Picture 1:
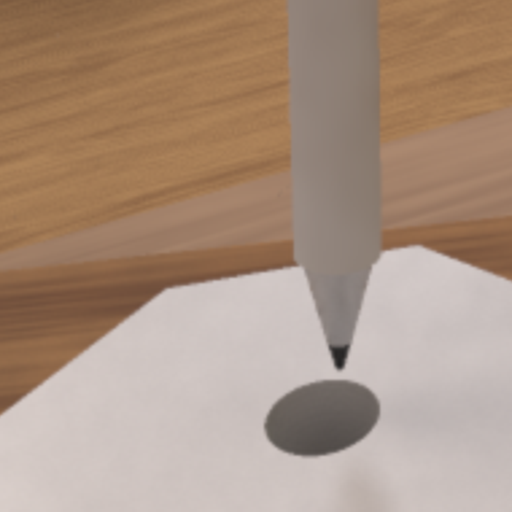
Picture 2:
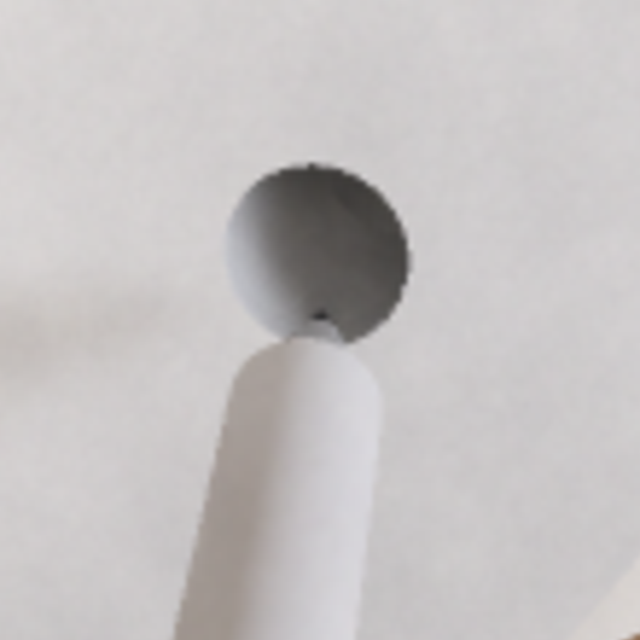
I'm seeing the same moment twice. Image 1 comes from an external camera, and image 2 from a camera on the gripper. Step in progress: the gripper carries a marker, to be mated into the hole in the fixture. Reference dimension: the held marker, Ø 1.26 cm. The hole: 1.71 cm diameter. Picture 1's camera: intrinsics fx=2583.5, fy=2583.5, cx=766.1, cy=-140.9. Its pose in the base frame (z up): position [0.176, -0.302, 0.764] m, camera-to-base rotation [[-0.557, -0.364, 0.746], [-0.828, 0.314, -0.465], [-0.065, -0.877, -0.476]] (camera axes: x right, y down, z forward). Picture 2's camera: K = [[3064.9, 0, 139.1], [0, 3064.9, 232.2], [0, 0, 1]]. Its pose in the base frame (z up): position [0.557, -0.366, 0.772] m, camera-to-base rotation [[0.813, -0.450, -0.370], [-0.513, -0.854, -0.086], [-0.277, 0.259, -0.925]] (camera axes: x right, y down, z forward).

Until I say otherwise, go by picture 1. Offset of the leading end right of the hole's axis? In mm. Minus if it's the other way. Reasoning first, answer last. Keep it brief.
Leading end at (339, 368), hole at (322, 417)
Gap along the axis ≈ 7.1 mm
Pushed straight in, it lands at (346, 405)
Its miss has a component of 26.0 px right
Scale that way ≈ 6.89 px/mm
Offset = 26.0 / 6.89 = 3.8 mm
Final answer: 3.8
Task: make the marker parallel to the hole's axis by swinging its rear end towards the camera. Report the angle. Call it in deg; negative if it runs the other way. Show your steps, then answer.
If it were straight, the marker would be seen about 52° from end-on
It's seen about 59° from end-on
Its rear end leans 59 - 52 = 7° away from the camera, so its leading end points towards the camera
Final answer: 7
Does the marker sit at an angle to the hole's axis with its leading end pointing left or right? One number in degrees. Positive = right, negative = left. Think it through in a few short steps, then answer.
Leading end at (339, 368)
50 mm back along its center line: (334, 56)
If it were straight, that would be at (287, 84)
The difference has a component of 51.3 px right
At about 7.3 px/mm, that's 51.3 / 7.3 = 7.0 mm
Its rear end leans asin(7.0 / 50) = 8° that way, so its leading end points left
Final answer: -8
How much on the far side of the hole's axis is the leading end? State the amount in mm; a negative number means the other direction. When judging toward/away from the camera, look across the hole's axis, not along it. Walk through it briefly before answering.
Picture 1: leading end at (339, 368), hole at (322, 417)
Picture 2: leading end at (321, 317), hole at (315, 256)
Let g be the gap along the axis, d the offset away from picture 1's camera, and s the offset to the right in picture 1
s ≈ 3.8 mm
In picture 1 it looks 6.4 mm out along the axis: 0.78 g + 0.63 d = 6.4
In picture 2 it looks 3.8 mm out along the axis: 0.35 g - 0.73 d + 0.59 s = 3.8
Solving: g = 7.2 mm, d = 1.3 mm
Final answer: 1.3
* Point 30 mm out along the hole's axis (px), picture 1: (291, 254)
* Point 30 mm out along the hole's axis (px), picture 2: (232, 355)
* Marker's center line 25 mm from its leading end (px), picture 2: (299, 440)
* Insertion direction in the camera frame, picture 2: [0.28, -0.26, 0.93]
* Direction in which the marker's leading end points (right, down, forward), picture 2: [0.12, -0.37, 0.92]
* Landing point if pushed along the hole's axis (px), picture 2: (338, 294)
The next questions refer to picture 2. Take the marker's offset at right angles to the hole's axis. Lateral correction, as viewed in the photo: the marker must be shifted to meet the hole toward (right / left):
Left
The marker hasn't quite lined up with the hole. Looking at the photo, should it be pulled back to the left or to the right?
It should be pulled back to the left.
